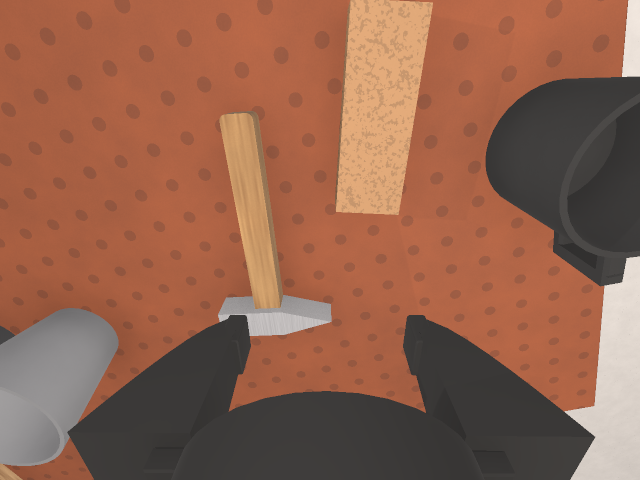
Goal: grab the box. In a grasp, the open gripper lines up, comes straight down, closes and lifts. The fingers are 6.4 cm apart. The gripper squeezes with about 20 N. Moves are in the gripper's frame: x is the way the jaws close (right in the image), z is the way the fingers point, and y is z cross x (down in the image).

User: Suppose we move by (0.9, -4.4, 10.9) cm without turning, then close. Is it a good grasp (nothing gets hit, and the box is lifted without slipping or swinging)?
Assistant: No

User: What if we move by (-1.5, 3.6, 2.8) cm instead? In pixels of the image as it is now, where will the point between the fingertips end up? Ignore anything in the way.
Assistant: (298, 346)

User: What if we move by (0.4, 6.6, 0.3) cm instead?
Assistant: (333, 426)

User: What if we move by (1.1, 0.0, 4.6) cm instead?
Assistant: (346, 271)

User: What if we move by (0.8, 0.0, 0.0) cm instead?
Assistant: (346, 331)

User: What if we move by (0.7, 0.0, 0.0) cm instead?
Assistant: (342, 331)

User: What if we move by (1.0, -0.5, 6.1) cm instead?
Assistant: (343, 251)

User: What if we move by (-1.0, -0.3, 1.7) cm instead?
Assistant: (305, 299)
